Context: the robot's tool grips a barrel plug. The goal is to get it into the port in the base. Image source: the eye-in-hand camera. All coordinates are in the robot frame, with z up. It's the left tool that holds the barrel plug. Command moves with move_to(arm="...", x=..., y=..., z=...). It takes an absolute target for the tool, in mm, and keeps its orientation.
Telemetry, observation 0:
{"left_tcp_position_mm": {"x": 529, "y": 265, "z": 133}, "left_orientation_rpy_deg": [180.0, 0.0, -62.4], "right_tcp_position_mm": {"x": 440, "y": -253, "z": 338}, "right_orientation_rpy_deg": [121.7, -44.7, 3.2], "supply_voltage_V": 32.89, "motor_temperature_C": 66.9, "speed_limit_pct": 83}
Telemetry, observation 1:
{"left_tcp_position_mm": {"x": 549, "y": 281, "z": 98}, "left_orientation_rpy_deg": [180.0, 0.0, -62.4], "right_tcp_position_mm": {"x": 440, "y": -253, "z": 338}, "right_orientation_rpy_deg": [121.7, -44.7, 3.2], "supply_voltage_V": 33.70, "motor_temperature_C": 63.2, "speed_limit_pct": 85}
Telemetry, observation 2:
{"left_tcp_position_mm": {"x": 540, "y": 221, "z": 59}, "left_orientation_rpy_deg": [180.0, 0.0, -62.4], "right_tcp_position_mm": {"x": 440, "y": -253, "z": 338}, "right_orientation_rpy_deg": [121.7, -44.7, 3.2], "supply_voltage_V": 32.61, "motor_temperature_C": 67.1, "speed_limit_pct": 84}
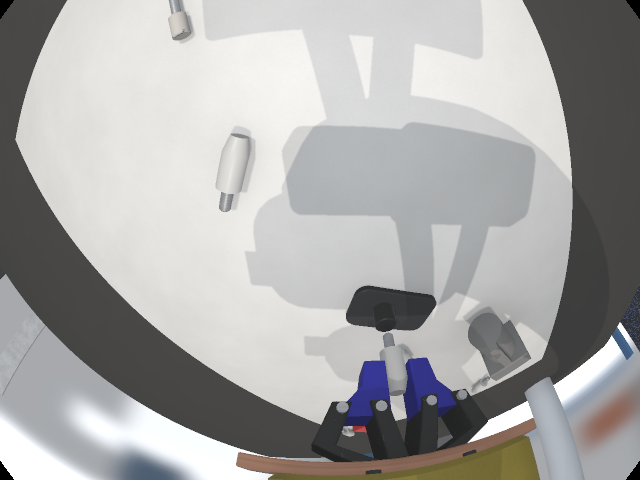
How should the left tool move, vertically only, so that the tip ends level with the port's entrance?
move_to(arm="left", x=540, y=221, z=53)
